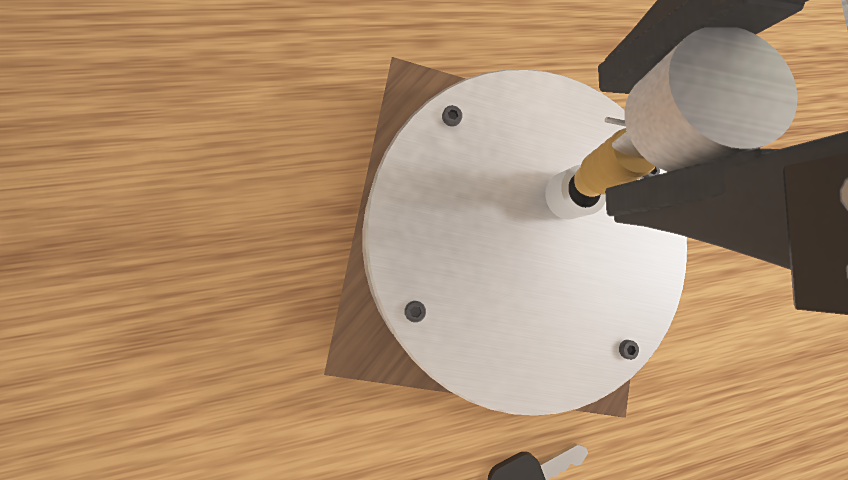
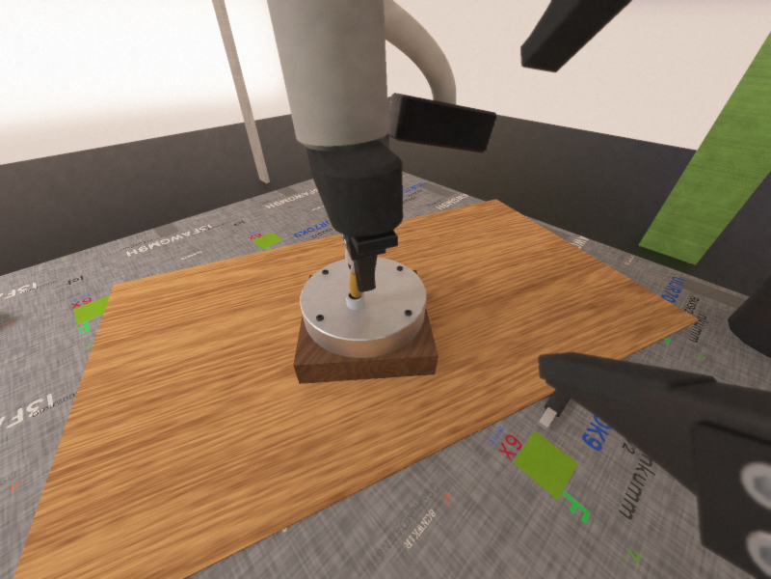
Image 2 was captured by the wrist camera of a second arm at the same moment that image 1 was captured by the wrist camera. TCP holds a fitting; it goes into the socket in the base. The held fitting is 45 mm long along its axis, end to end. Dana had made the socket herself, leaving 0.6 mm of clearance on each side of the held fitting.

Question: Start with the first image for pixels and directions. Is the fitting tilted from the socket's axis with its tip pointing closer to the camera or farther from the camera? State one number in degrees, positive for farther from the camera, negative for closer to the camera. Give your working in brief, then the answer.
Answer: Tip at (587, 182)
30 mm back along its center line: (664, 131)
If it were straight, that would be at (684, 146)
The difference has a component of 11.7 px closer to the camera
At about 4.36 px/mm, that's 11.7 / 4.36 = 2.7 mm
Its back end leans asin(2.7 / 30) = 5° that way, so its tip points farther from the camera
=> 5
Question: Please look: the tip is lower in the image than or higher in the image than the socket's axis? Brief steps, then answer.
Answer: Tip at (587, 182), socket at (584, 189)
Gap along the axis ≈ 2.1 mm
Pushed straight in, it lands at (582, 184)
Its miss has a component of 5.8 px up in the image
Scale that way ≈ 3.68 px/mm
Offset = 5.8 / 3.68 = 1.6 mm
=> Higher
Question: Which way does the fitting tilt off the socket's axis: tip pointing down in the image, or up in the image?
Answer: Down
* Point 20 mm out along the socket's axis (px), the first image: (639, 170)
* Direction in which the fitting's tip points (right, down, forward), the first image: [-0.07, 0.18, 0.98]
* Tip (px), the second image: (356, 294)
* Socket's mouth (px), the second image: (355, 295)
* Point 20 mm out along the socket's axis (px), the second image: (353, 273)
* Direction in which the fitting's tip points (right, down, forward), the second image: [-0.15, 0.71, 0.68]
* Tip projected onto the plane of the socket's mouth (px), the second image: (356, 296)
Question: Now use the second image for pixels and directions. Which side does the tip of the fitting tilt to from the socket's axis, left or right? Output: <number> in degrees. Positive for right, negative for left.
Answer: -8
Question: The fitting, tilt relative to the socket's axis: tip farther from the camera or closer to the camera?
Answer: Farther
